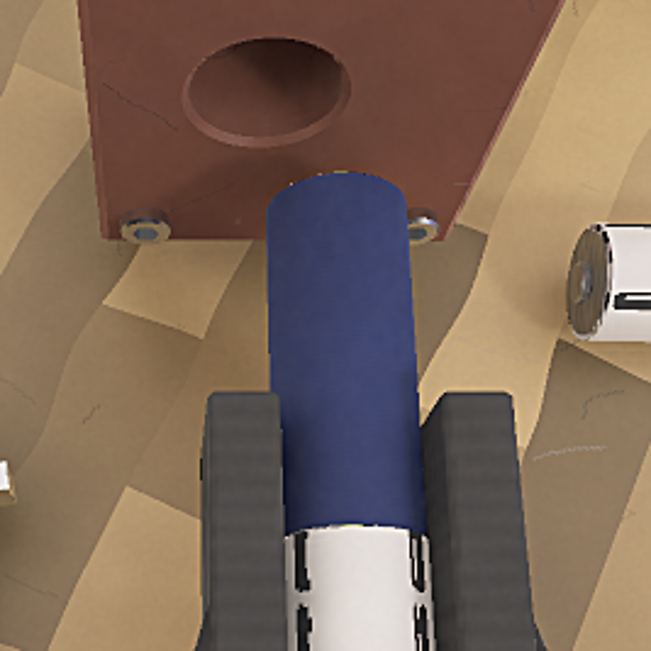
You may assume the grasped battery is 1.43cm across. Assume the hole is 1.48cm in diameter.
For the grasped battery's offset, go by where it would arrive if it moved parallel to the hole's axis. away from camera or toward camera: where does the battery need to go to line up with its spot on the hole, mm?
toward camera, 9.9 mm

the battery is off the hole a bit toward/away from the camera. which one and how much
away, 9.9 mm

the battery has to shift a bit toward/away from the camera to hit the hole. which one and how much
toward, 9.9 mm

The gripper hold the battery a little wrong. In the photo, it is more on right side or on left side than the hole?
Right side

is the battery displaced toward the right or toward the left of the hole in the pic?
toward the right

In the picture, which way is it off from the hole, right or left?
right
